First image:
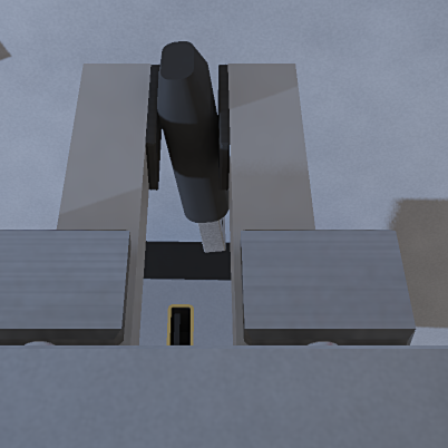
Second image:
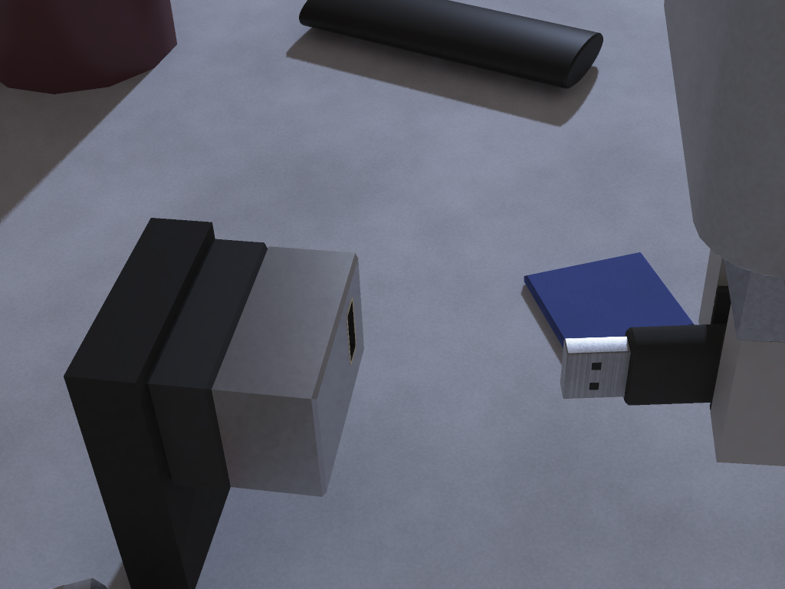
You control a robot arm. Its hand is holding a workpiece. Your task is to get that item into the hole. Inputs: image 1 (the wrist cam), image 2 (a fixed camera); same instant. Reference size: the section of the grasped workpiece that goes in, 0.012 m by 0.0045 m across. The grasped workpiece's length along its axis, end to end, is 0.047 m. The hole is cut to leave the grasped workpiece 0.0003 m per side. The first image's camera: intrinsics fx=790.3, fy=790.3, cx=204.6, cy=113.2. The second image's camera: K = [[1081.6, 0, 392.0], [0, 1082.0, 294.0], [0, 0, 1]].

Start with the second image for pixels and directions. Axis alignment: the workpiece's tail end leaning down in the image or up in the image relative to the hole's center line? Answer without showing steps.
up
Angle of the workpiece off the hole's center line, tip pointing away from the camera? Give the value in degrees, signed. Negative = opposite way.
-7
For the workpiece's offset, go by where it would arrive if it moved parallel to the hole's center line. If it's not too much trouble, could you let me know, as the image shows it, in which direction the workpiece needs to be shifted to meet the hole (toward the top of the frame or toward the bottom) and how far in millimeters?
Toward the top of the frame, 4 mm
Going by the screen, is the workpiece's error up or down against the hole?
The error is down on the screen.
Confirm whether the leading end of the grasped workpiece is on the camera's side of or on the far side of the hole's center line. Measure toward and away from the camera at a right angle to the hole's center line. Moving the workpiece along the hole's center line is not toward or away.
camera's side
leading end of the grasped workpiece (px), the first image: (214, 229)
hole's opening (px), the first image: (180, 328)
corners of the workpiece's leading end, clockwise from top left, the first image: (204, 208), (224, 206), (225, 251), (204, 253)
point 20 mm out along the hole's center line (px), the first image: (181, 283)
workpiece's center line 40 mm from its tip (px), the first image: (184, 91)
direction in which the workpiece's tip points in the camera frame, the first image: [0.14, 0.71, 0.69]
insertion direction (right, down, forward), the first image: [-0.03, 0.72, 0.69]
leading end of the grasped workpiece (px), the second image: (563, 369)
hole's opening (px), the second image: (351, 331)
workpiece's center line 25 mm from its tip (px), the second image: (695, 364)
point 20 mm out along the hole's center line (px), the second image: (450, 340)
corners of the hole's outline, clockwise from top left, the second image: (352, 299), (355, 345), (350, 362), (347, 316)
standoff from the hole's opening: 43 mm
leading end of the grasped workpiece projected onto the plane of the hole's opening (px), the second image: (344, 349)
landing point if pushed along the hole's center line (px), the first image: (208, 334)
